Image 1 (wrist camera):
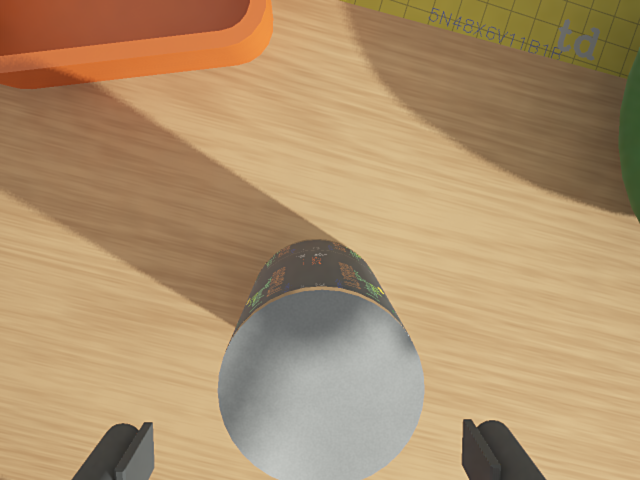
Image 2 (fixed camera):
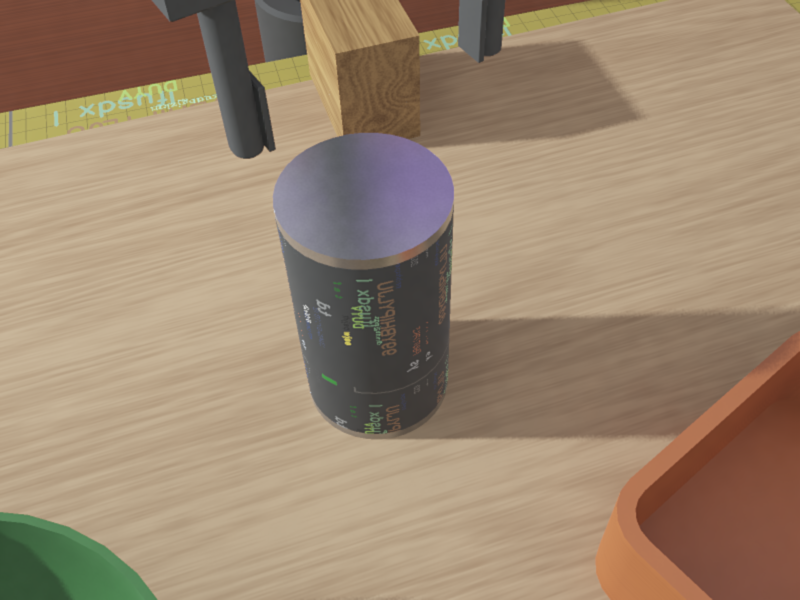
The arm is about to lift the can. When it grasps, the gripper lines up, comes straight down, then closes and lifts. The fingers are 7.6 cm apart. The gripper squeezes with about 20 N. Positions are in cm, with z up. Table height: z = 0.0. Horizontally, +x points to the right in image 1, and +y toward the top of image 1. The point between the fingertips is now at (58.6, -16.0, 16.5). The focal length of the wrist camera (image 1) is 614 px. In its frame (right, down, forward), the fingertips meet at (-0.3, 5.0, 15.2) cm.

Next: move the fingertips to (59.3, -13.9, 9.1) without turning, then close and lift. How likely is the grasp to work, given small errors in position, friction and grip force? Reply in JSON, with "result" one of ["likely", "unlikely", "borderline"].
{"result": "borderline"}
